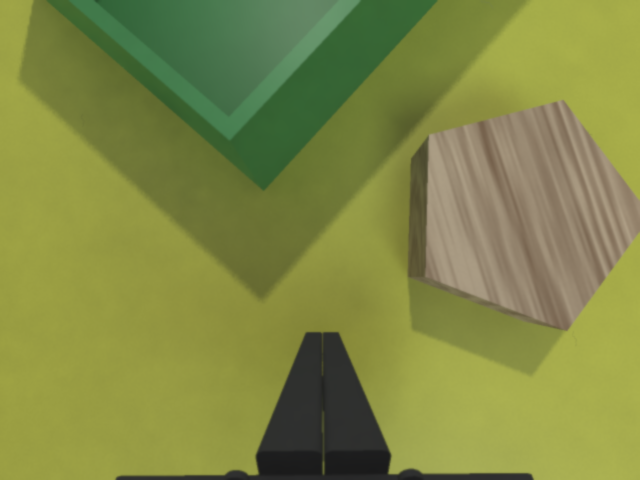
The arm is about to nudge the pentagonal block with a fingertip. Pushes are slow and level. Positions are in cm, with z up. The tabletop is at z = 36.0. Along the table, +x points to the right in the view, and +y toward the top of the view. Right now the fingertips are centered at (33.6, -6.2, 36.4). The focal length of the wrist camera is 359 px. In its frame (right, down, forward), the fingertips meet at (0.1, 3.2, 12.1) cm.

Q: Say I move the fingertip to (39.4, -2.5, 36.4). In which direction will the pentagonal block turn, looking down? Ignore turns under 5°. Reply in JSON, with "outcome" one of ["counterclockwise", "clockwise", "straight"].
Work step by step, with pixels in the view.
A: The push goes from (322, 335) to (489, 225).
In the view, it goes mostly right.
The center of mass is at (507, 215). Projected to the push's height, it's at (497, 219).
The push's line passes through the center of mass.
Pushing right, through the center of mass, slides it with almost no turn.
Answer: {"outcome": "straight"}
